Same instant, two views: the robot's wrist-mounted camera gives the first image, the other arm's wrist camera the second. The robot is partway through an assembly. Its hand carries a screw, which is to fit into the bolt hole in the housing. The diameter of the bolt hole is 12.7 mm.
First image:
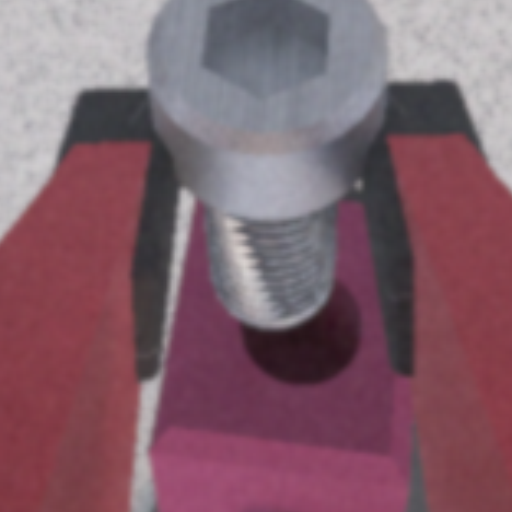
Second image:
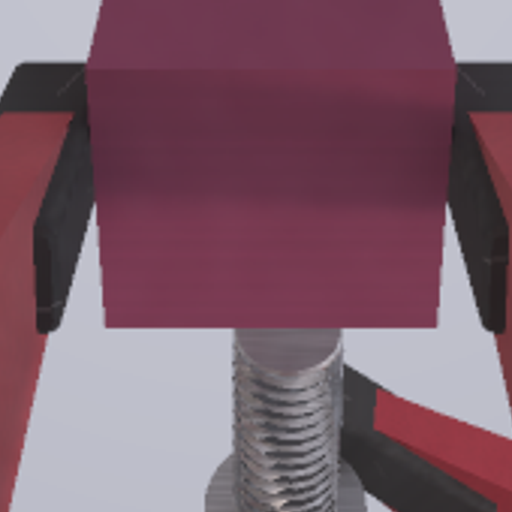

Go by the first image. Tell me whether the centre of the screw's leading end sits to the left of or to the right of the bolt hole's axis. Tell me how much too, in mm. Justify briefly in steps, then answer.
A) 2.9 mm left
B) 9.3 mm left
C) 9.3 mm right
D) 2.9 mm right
Tip at (272, 270), bolt hole at (301, 324)
Gap along the axis ≈ 13.3 mm
Pushed straight in, it lands at (273, 330)
Its miss has a component of 28.1 px to the left
Scale that way ≈ 9.75 px/mm
Offset = 28.1 / 9.75 = 2.9 mm
Answer: A

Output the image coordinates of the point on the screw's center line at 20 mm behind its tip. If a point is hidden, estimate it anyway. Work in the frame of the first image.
(269, 160)

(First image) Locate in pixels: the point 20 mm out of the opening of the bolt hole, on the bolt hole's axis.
(303, 230)

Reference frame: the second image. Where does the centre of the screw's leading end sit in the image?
(288, 330)

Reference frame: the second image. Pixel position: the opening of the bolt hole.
(279, 250)

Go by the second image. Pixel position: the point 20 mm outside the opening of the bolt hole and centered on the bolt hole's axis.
(279, 398)

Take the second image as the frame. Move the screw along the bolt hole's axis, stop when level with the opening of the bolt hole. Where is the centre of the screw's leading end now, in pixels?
(289, 231)

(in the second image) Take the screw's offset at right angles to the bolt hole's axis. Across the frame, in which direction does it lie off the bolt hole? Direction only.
right

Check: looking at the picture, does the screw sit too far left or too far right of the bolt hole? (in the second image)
Too far right

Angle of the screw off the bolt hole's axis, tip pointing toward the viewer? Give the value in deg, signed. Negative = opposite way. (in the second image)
1

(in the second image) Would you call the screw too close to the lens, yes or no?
No

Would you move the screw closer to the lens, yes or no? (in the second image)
Yes
